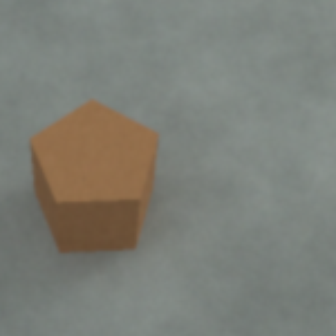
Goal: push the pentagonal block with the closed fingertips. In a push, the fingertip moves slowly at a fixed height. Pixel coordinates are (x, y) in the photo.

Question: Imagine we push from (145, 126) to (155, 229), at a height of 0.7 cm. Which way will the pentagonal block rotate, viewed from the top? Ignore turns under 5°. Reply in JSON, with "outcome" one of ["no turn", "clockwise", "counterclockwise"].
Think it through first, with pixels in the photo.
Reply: In the photo, it goes mostly down.
The center of mass is at (95, 181). Projected to the push's height, it's at (95, 197).
The push's line passes right of the center of mass.
Pushing down, right of the center of mass, turns it clockwise.
Answer: {"outcome": "clockwise"}
